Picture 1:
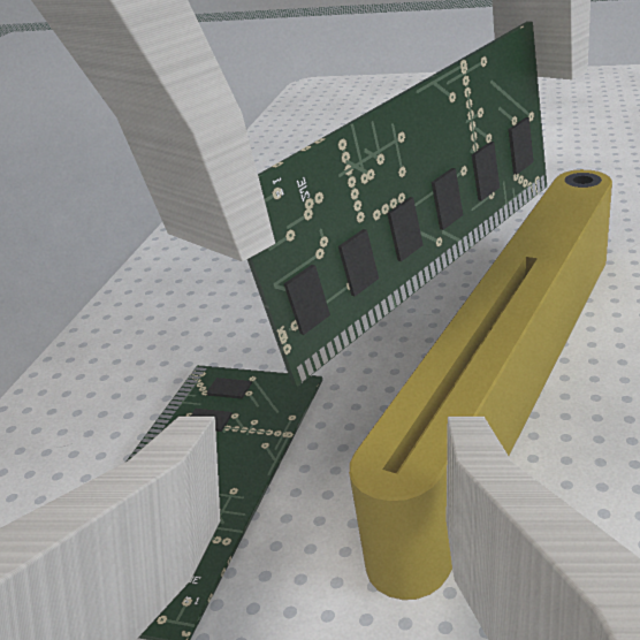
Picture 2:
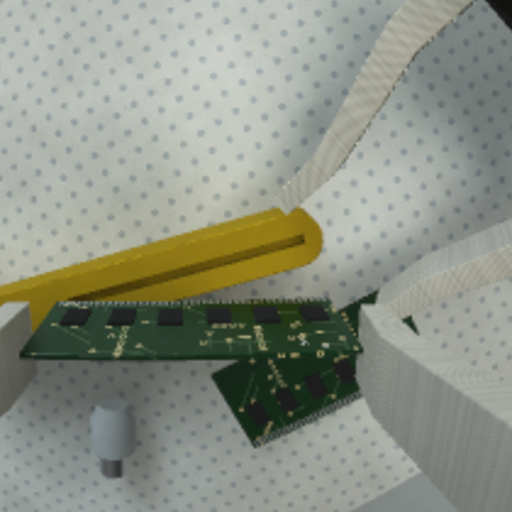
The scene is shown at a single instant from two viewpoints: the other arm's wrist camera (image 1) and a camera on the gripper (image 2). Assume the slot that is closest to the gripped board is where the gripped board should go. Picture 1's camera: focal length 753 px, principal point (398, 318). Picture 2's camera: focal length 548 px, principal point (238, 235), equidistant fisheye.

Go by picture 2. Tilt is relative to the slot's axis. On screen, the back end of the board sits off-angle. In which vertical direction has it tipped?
Down
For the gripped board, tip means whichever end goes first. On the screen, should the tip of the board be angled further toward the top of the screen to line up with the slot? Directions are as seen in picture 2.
No
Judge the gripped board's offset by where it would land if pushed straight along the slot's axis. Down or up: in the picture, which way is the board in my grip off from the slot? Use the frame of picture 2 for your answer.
down
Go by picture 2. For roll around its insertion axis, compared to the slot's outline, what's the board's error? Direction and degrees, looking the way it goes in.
Clockwise 16°
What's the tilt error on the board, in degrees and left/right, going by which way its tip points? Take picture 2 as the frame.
5° left
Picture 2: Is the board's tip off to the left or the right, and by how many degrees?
The left, 5°
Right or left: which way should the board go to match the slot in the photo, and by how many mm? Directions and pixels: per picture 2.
Left, 6 mm
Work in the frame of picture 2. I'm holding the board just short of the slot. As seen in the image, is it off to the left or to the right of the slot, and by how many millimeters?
To the right, 6 mm
